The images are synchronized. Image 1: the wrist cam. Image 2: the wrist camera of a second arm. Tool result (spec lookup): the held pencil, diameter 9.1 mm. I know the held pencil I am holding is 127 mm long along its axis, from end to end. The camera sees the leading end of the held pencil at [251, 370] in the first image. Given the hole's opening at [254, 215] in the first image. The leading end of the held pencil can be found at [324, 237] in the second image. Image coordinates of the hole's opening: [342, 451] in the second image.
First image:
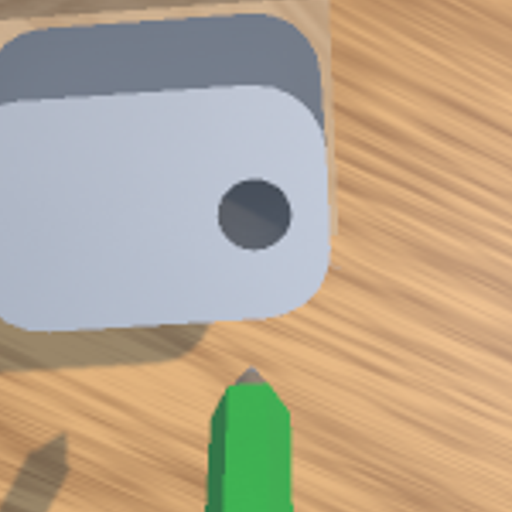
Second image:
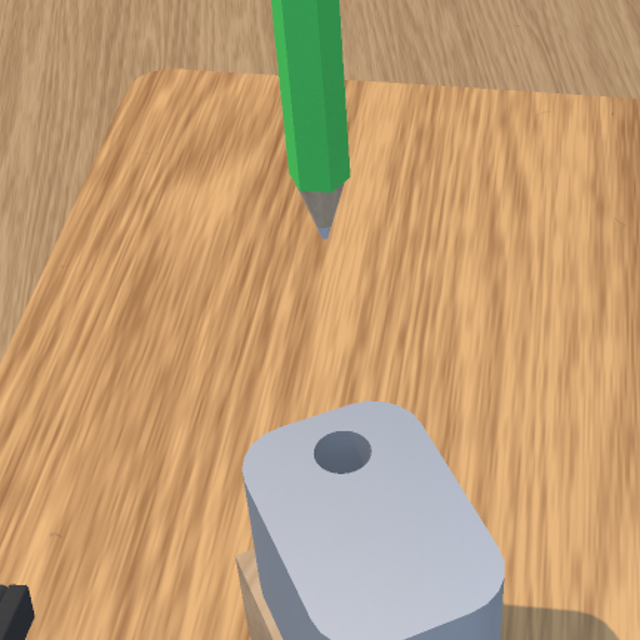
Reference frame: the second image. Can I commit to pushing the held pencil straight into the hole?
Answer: Yes. It's lined up and straight, so push it straight in.
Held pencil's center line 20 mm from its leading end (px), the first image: [249, 450]
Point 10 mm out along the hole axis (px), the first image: [253, 242]
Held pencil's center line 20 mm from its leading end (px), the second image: [315, 128]
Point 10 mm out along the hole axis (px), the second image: [339, 414]
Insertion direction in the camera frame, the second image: [-0.03, 0.69, 0.72]
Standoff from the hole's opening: 49.7 mm
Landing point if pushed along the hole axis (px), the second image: [341, 452]
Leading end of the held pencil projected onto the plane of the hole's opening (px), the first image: [254, 213]
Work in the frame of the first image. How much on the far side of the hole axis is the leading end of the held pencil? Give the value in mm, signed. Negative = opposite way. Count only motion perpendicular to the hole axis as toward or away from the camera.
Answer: -0.3
